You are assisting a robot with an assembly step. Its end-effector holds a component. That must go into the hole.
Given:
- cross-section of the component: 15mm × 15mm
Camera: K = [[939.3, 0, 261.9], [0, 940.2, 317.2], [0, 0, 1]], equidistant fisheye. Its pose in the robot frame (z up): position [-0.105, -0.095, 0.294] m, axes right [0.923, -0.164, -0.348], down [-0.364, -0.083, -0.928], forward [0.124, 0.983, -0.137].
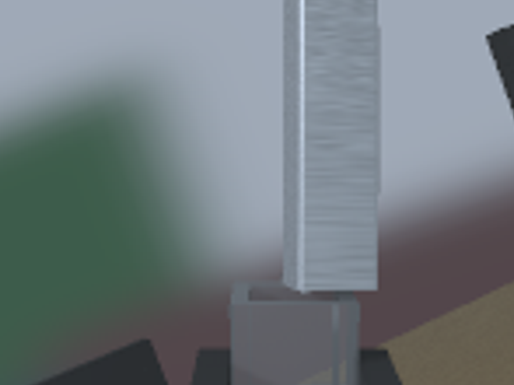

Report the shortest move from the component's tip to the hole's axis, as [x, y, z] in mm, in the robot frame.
[-6.2, 1.3, 2.4]
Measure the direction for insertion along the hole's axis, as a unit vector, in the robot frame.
[-0.33, 0.12, -0.94]
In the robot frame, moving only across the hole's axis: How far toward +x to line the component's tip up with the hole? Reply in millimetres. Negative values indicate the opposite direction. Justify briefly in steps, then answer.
Move to the right ≈ -6.7 mm, along [0.91, -0.22, -0.35]
Move away from the viewer ≈ -0.1 mm, along [0.24, 0.97, 0.04]
x: -6.7 × 0.91 + -0.1 × 0.24 = -6.1 mm
Answer: -6.1
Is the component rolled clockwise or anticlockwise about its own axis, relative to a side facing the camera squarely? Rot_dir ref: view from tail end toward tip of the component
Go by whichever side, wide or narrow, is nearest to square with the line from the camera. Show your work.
Across its tip, its midline runs from (289, 287) to (366, 286)
Square to the camera, that would run from (288, 286) to (368, 287)
So it's rolled about 15° anticlockwise
Answer: anticlockwise
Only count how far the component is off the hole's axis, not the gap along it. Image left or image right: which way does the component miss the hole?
Image right
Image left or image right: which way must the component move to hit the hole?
Image left
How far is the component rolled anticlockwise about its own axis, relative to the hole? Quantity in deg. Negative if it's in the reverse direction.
11
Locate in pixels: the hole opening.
(292, 292)
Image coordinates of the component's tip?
(328, 287)
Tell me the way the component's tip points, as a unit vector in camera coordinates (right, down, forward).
[0.00, 0.99, 0.12]
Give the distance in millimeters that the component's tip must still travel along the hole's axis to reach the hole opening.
1.2 mm
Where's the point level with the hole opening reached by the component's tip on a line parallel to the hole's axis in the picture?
(328, 293)
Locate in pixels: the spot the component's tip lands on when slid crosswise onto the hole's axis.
(292, 286)
